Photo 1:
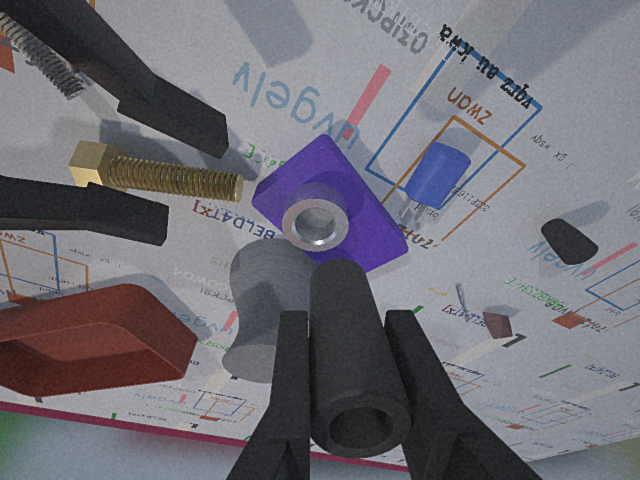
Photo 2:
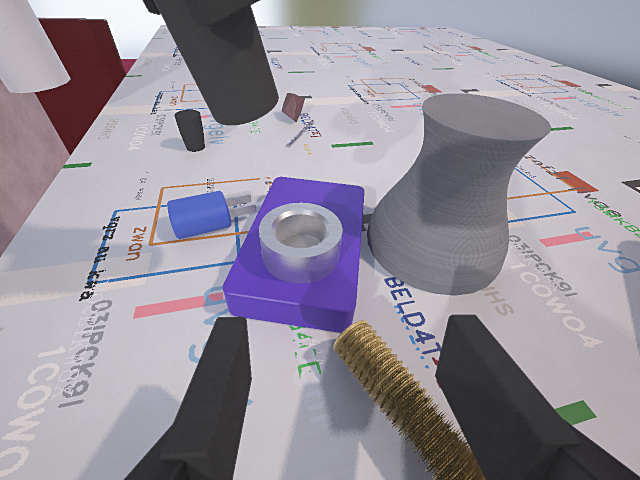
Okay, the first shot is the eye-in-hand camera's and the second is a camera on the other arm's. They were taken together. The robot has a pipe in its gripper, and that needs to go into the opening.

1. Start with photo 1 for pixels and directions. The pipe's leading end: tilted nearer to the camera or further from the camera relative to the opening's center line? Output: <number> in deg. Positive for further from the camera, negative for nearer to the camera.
16
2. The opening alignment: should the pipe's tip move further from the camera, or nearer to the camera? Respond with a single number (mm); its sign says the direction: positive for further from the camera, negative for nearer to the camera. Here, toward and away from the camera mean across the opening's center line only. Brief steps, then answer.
Photo 1: leading end at (338, 283), opening at (315, 227)
Photo 2: leading end at (245, 105), opening at (301, 227)
Let g be the gap along the axis, d the offset away from photo 1's camera, and s the offset to the right in photo 1
s ≈ 11.7 mm
In photo 1 it looks 23.7 mm out along the axis: 0.62 g + 0.79 d - 0.04 s = 23.7
In photo 2 it looks -19.9 mm across the axis (right is positive): 0.75 d - 0.66 s = -19.9
Solving: g = 59.7 mm, d = -16.2 mm
=> 16.2
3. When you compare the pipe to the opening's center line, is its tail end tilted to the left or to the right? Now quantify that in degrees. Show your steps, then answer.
Leading end at (338, 283)
50 mm back along its center line: (354, 387)
If it were straight, that would be at (345, 414)
The difference has a component of 7.2 px to the right
At about 3.58 px/mm, that's 7.2 / 3.58 = 2.0 mm
Its tail end leans asin(2.0 / 50) = 2° that way, so its leading end points to the left
=> right, 2°
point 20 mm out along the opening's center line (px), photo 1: (314, 248)
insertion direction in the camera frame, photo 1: [0.01, -0.65, 0.76]
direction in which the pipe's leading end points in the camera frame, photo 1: [-0.03, -0.41, 0.91]
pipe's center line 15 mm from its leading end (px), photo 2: (228, 61)
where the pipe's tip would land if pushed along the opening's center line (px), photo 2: (260, 229)
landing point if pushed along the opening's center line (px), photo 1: (334, 205)
